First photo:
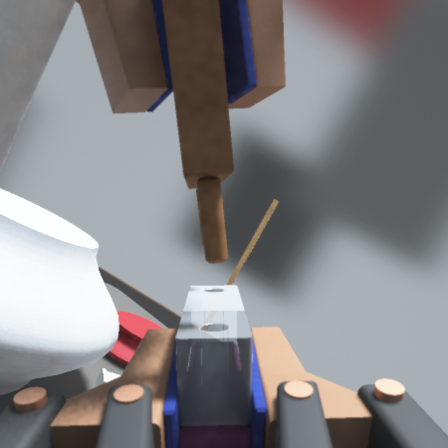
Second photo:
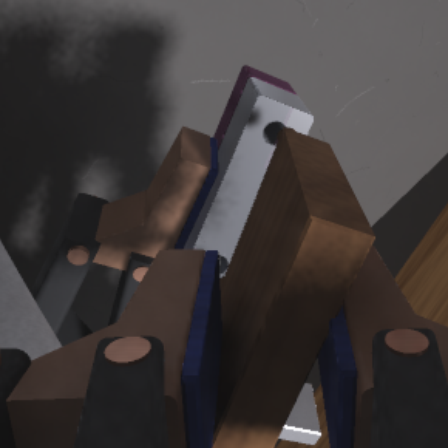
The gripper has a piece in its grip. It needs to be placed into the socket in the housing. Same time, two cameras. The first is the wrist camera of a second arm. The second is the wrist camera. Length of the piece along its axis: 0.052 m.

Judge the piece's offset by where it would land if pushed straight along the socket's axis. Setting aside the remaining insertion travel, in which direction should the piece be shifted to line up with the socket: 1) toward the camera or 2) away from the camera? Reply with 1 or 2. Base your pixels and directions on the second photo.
2
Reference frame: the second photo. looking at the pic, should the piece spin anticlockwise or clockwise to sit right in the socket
clockwise
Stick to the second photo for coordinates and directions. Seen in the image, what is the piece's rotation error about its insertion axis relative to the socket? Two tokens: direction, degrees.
anticlockwise 3
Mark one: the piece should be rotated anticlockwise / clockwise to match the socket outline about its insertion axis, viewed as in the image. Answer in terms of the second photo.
clockwise
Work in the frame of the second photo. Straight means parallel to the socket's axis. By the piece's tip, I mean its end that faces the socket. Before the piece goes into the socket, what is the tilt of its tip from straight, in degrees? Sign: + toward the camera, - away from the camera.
-3°
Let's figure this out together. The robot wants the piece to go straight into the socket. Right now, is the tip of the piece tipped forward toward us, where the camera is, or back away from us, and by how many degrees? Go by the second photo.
Back away from us, 3 degrees.
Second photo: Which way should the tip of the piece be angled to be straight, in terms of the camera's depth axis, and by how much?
Toward the camera, 3°
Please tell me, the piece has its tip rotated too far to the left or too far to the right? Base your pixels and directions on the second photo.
Too far to the right.
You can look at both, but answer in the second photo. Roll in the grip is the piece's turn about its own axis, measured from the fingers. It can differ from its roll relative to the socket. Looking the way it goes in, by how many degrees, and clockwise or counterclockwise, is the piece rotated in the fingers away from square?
It's rotated 22° clockwise away from square.
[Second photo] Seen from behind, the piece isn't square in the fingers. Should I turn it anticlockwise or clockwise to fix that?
anticlockwise
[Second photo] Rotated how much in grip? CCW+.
-22°
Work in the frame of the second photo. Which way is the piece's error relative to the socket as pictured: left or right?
Right
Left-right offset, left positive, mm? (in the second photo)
-2 mm
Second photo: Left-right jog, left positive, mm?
2 mm
